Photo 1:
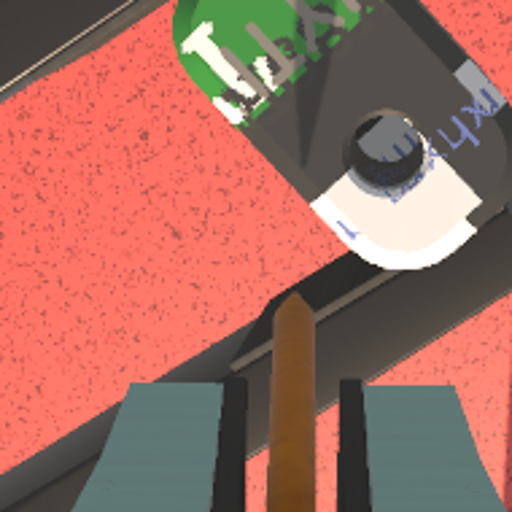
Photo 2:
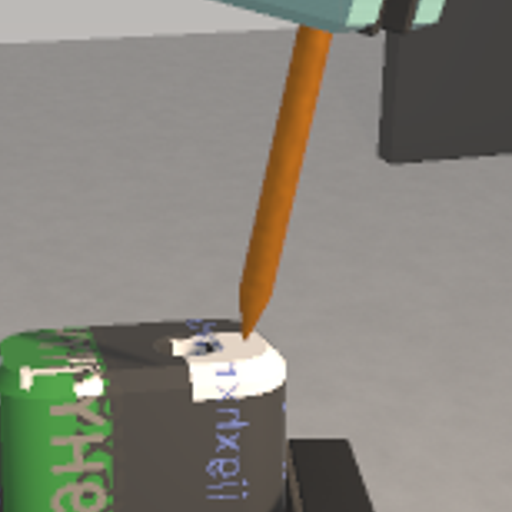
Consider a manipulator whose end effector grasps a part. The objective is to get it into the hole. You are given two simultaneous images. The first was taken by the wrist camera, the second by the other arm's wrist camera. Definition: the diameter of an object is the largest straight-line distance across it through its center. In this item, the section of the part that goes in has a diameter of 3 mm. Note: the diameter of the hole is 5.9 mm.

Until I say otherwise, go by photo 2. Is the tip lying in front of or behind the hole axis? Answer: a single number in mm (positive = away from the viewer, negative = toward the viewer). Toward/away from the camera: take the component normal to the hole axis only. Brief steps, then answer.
Tip at (244, 339), hole at (187, 345)
Gap along the axis ≈ 4.3 mm
Pushed straight in, it lands at (244, 385)
Its miss has a component of 39.9 px toward the viewer
Scale that way ≈ 3.6 px/mm
Offset = 39.9 / 3.6 = 11.1 mm
Answer: -11.1
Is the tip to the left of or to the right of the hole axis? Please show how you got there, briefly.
Tip at (244, 339), hole at (187, 345)
Gap along the axis ≈ 4.3 mm
Pushed straight in, it lands at (244, 385)
Its miss has a component of 56.9 px to the right
Scale that way ≈ 10.51 px/mm
Offset = 56.9 / 10.51 = 5.4 mm
Answer: right
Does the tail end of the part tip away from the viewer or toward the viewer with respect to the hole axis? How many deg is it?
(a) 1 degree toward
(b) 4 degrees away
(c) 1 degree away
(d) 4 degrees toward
d
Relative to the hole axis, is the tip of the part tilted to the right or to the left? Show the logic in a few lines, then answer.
Tip at (244, 339)
20 mm back along its center line: (293, 127)
If it were straight, that would be at (243, 120)
The difference has a component of 48.6 px to the right
At about 11.56 px/mm, that's 48.6 / 11.56 = 4.2 mm
Its tail end leans asin(4.2 / 20) = 12° that way, so its tip points to the left
Answer: left
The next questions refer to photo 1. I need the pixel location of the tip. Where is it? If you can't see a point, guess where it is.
(294, 294)
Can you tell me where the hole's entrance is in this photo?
(386, 153)
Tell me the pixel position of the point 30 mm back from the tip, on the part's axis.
(291, 502)
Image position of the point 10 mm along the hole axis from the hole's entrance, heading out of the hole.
(385, 169)
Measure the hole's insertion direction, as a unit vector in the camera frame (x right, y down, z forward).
[0.01, -0.15, 0.99]
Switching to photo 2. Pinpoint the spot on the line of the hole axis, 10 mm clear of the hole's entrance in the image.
(186, 247)
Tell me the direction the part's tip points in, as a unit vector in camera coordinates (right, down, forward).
[-0.19, 0.95, 0.24]
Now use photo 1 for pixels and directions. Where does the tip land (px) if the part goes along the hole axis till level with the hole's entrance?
(298, 283)
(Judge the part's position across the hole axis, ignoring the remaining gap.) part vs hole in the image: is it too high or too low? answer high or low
low
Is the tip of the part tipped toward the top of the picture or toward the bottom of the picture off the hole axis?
up
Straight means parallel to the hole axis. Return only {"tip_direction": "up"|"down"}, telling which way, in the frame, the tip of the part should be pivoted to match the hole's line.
{"tip_direction": "down"}
